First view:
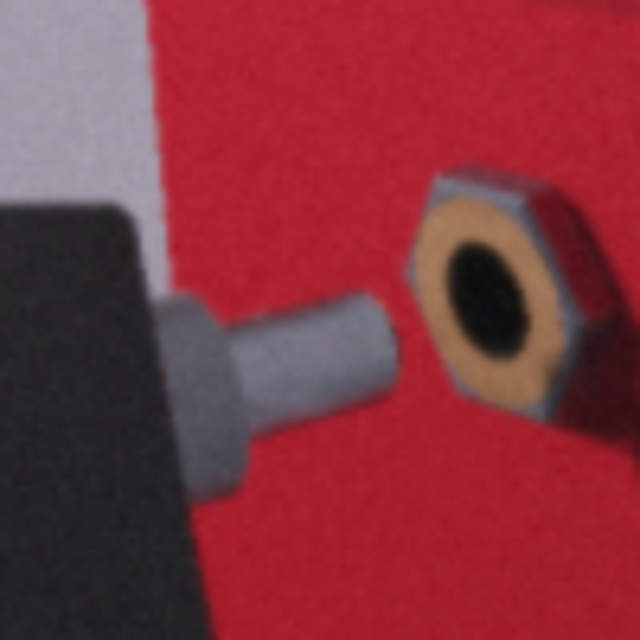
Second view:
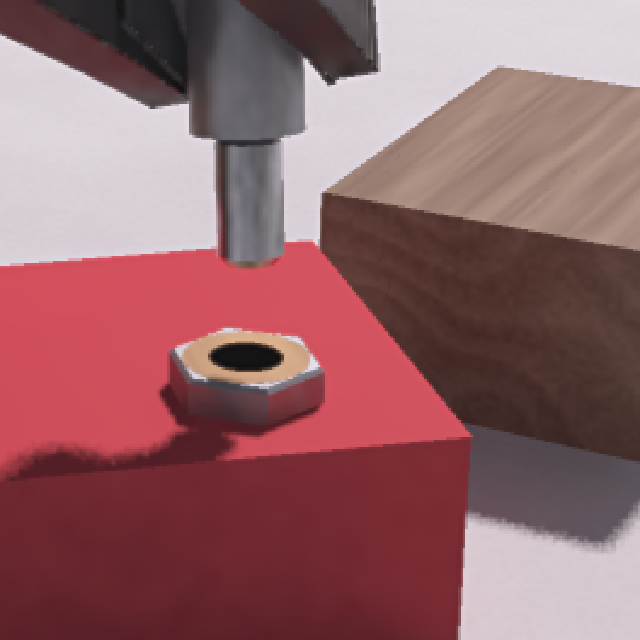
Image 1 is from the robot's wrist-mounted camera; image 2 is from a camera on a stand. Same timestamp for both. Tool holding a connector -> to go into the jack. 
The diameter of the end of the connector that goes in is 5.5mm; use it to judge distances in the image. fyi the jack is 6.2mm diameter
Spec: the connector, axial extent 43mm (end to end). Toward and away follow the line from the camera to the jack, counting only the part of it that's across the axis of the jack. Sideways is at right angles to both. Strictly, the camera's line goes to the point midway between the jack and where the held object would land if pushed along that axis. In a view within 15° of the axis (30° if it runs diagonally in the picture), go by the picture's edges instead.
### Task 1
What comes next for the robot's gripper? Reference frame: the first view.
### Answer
Tilt the connector's back end 5 degrees down in the image and 10 degrees closer to the camera, pivoting on its leading end. Then guide it straight in.
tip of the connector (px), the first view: (380, 340)
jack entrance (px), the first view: (487, 300)
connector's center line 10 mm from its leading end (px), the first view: (218, 388)
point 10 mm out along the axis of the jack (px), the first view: (358, 355)
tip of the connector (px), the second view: (251, 264)
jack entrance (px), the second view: (246, 357)
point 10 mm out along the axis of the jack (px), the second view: (249, 245)
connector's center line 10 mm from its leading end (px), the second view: (247, 143)
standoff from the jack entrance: 8.3 mm
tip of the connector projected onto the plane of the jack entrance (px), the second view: (248, 357)
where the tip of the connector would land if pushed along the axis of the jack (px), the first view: (486, 296)

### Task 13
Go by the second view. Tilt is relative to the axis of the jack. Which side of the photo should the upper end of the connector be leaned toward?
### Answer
The right.

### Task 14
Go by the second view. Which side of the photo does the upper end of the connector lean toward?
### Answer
The left.
